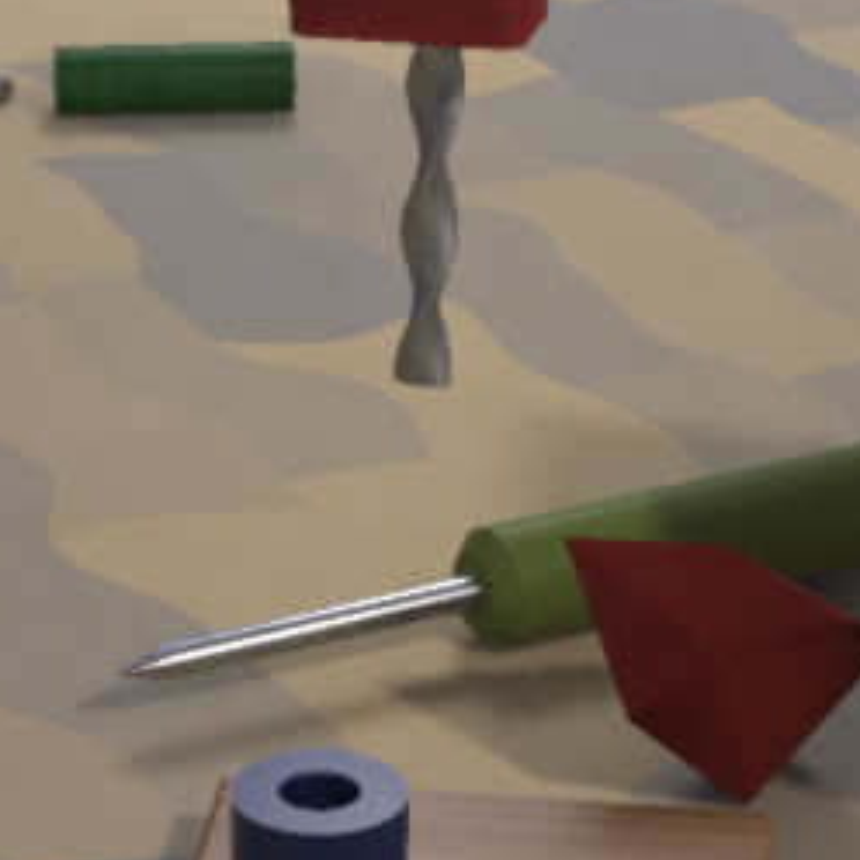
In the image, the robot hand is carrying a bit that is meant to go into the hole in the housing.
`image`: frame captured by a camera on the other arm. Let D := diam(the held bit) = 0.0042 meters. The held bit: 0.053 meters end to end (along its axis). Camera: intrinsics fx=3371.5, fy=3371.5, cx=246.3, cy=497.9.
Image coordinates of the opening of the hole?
[319, 790]
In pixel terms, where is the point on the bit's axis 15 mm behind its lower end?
[430, 183]
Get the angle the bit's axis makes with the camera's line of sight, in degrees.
71 degrees
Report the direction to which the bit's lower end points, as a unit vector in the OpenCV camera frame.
[-0.02, 0.94, 0.35]
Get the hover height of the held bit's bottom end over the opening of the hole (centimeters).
2.87 cm
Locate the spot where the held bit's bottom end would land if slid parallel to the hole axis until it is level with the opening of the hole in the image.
[416, 733]
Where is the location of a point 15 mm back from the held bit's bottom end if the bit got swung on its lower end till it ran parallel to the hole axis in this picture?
[424, 185]
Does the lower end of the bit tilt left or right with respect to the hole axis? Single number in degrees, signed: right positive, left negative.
-2
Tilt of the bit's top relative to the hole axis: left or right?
Right
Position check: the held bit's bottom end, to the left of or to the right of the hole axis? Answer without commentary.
Right
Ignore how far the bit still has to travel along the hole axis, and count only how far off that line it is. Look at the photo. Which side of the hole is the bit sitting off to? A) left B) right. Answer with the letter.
B
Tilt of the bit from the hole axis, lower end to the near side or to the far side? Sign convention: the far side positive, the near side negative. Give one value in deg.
-3
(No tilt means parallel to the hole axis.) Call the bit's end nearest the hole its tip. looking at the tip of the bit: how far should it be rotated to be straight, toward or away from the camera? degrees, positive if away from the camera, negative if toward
+3°
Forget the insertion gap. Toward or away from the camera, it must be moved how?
Toward the camera
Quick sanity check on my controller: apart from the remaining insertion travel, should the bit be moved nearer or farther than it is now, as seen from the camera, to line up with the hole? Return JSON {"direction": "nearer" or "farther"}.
{"direction": "nearer"}
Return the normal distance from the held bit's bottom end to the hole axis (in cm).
1.18 cm
